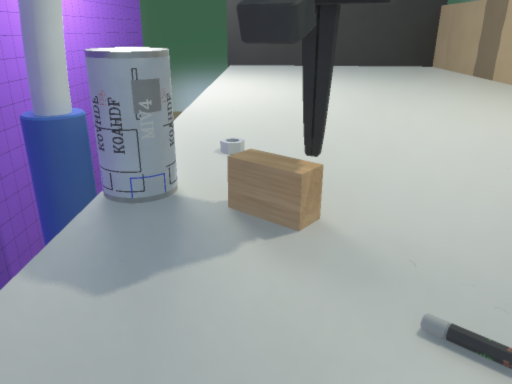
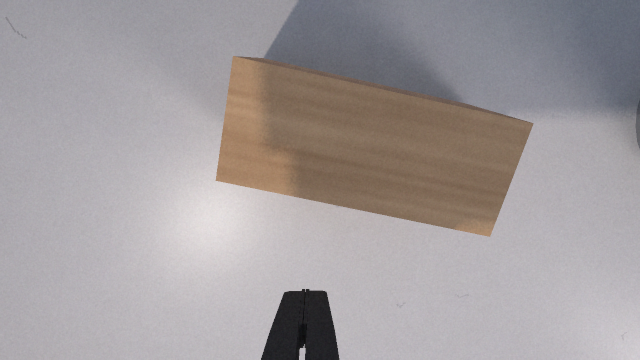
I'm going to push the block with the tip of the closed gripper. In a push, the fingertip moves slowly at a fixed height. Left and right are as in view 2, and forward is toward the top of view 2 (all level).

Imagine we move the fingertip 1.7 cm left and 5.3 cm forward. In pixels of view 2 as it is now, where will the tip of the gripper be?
(235, 111)

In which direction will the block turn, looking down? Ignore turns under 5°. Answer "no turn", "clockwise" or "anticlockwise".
clockwise
